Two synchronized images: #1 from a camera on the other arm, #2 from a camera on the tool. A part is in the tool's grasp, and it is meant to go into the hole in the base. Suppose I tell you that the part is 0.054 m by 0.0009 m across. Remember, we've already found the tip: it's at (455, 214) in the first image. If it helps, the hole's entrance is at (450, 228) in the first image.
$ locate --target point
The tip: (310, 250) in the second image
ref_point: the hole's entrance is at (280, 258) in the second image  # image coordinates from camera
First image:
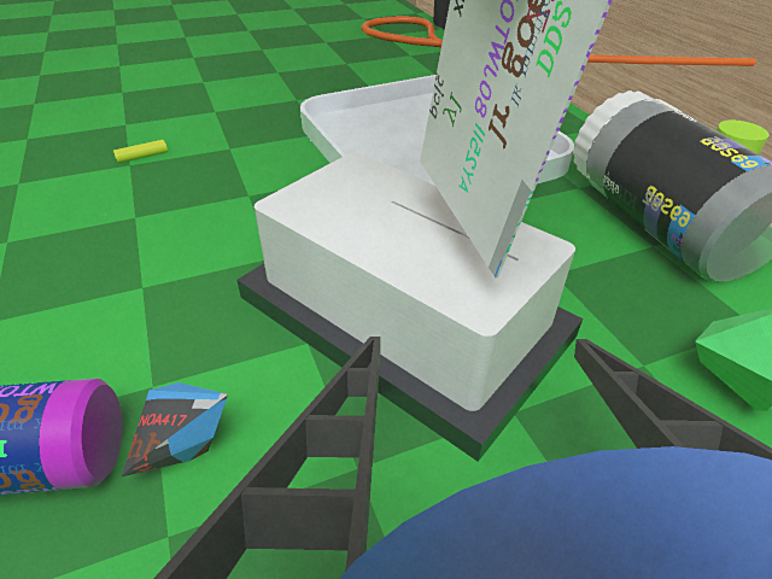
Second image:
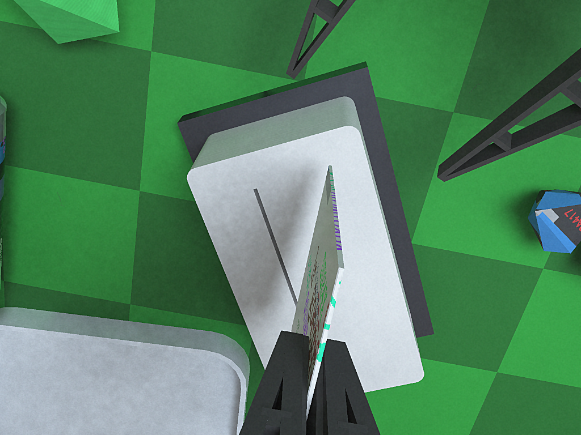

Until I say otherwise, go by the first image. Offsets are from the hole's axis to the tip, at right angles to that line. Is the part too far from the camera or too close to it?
Too close to the camera, by 17.0 mm.
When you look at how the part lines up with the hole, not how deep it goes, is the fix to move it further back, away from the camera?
Yes
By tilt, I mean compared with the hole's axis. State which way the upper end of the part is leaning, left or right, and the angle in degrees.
Right, 7 degrees
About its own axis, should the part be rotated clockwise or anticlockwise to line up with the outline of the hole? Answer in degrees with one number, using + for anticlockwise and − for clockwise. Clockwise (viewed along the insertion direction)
28
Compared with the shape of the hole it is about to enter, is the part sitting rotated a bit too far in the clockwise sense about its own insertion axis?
Yes
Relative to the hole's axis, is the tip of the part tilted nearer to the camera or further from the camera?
further
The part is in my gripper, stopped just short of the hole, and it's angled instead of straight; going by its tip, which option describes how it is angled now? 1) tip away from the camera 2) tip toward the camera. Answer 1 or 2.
1
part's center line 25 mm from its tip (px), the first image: (474, 147)
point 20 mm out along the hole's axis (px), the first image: (456, 179)
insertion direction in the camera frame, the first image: [-0.01, 0.75, 0.67]
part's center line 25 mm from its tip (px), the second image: (309, 280)
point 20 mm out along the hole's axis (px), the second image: (276, 290)
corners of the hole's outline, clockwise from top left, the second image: (254, 192), (257, 191), (303, 318), (300, 319)
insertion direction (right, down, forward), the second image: [0.05, -0.44, 0.90]
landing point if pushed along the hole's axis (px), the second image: (311, 224)
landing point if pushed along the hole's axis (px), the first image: (450, 258)
